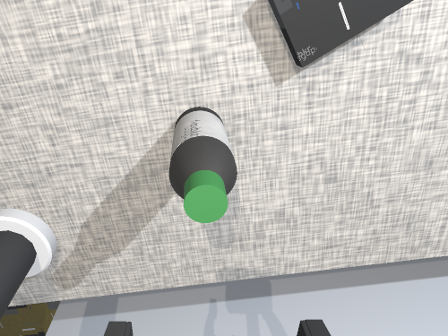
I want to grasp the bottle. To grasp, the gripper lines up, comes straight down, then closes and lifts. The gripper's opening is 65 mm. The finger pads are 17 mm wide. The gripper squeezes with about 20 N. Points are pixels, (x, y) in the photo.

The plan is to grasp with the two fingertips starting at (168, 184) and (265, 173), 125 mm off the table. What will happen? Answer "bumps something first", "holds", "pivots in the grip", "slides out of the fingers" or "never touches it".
holds
